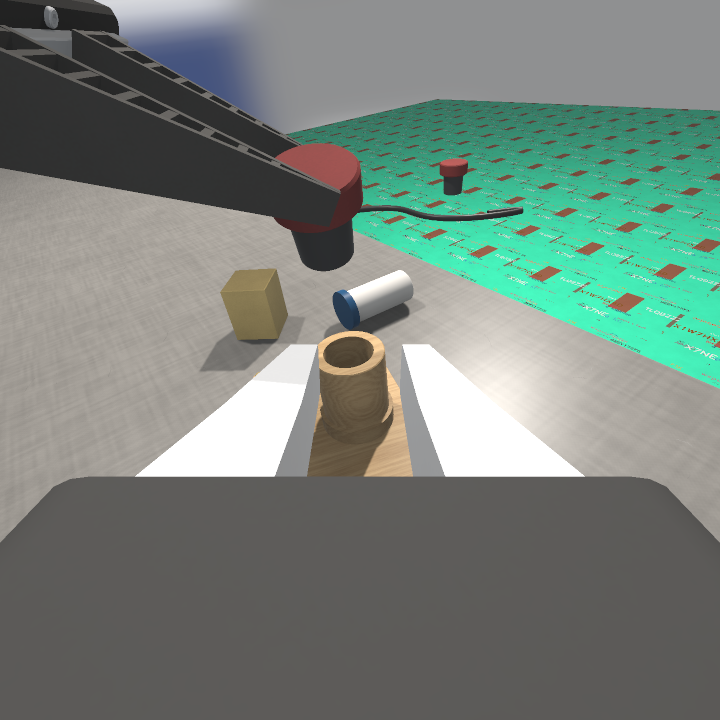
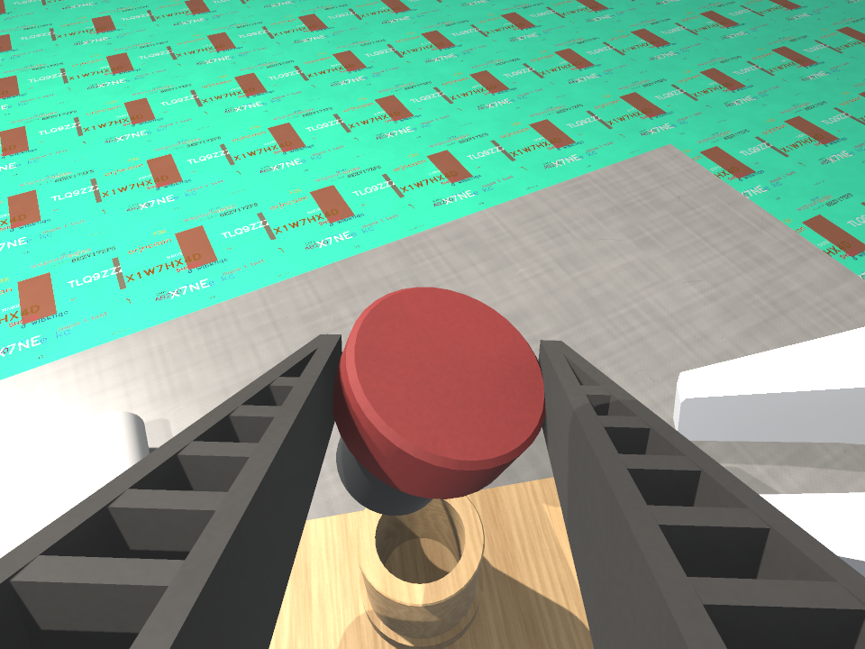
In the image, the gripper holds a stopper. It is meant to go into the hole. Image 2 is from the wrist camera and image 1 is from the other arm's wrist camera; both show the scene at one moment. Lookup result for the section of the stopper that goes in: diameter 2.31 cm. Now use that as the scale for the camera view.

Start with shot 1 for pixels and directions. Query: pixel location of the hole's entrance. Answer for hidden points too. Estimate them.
[348, 351]

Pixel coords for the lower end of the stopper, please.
[326, 251]

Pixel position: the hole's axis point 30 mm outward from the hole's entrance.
[339, 294]

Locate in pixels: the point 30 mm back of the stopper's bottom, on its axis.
[312, 182]

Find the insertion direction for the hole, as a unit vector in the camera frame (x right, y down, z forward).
[0.10, 0.77, 0.63]

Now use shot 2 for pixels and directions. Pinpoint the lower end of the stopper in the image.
[391, 460]

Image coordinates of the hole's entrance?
[420, 536]

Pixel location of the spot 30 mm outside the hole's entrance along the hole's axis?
[418, 486]

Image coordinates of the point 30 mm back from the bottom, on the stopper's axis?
[443, 381]

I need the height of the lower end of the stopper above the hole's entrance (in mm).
47.0 mm

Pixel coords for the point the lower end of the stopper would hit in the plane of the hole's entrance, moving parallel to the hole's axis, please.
[400, 545]

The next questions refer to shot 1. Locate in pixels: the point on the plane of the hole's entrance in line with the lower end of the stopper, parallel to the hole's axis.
[342, 345]

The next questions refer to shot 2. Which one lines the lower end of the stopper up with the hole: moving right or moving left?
Right

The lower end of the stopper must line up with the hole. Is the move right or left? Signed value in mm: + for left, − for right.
-5.3

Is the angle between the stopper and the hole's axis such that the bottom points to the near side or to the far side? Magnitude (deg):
Far side, 3.5°

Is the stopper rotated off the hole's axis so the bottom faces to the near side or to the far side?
Far side

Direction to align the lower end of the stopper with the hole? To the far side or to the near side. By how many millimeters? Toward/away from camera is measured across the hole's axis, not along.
Far side, 1.9 mm

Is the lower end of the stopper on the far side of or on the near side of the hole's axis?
Near side

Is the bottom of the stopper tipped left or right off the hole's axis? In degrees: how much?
Left, 18.3°

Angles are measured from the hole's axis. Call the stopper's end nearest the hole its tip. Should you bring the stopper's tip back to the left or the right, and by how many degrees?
The right, 18.3°
